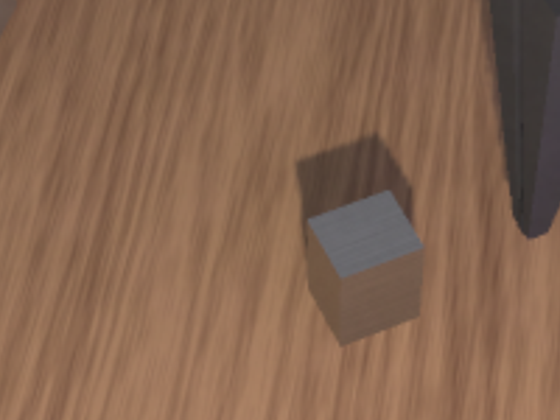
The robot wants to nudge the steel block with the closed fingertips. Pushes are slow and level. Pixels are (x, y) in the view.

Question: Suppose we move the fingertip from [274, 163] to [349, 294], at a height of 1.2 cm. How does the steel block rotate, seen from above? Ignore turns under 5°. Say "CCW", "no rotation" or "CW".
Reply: CCW

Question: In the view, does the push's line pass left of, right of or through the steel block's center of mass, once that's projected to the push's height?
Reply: Left of it

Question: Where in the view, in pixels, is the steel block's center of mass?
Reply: [364, 269]

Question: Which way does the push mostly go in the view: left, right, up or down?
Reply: down
